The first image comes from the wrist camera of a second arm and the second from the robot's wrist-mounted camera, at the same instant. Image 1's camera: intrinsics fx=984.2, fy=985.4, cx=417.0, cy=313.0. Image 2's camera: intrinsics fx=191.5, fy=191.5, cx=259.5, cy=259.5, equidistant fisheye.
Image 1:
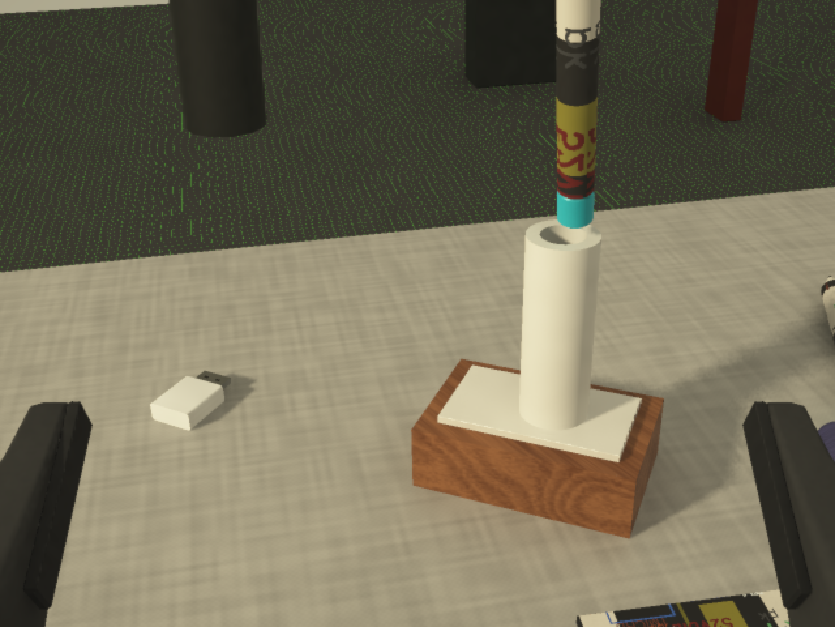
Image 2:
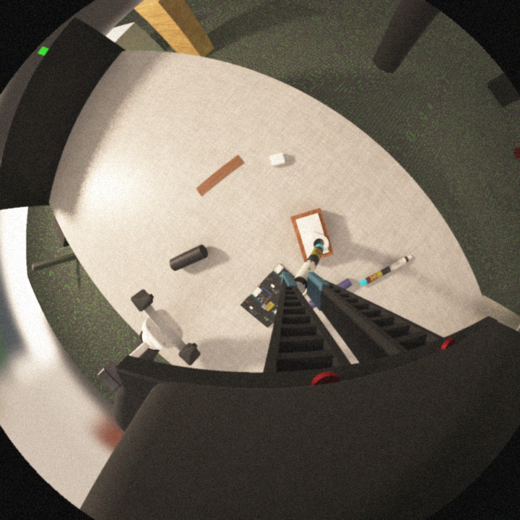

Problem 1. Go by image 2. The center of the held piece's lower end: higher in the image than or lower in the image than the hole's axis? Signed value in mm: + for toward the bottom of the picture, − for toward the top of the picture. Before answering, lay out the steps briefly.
Leading end at (319, 248), hole at (319, 244)
Gap along the axis ≈ 6.8 mm
Pushed straight in, it lands at (319, 247)
Its miss has a component of 3.2 px toward the bottom of the picture
Scale that way ≈ 0.76 px/mm
Offset = 3.2 / 0.76 = 4.2 mm
Answer: +4.2
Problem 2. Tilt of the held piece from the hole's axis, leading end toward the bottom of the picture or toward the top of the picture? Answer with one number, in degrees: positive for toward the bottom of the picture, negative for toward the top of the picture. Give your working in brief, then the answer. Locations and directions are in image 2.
Leading end at (319, 248)
50 mm back along its center line: (313, 260)
If it were straight, that would be at (326, 255)
The difference has a component of 5.8 px toward the bottom of the picture
At about 0.96 px/mm, that's 5.8 / 0.96 = 6.0 mm
Its rear end leans asin(6.0 / 50) = 7° that way, so its leading end points toward the top of the picture
Answer: -7
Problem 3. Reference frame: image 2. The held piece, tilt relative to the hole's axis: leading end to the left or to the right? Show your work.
Leading end at (319, 248)
50 mm back along its center line: (313, 260)
If it were straight, that would be at (326, 255)
The difference has a component of 12.6 px to the left
At about 0.95 px/mm, that's 12.6 / 0.95 = 13.3 mm
Its rear end leans asin(13.3 / 50) = 15° that way, so its leading end points to the right
Answer: right
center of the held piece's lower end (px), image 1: (575, 218)
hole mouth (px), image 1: (563, 234)
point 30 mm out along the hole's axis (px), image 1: (568, 149)
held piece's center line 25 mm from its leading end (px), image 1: (576, 157)
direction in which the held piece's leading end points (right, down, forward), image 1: [0.10, 0.70, 0.70]
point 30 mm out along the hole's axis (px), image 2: (322, 247)
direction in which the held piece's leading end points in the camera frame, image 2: [0.42, -0.31, 0.85]
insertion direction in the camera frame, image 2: [0.17, -0.21, 0.96]
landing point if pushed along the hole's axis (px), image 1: (573, 237)
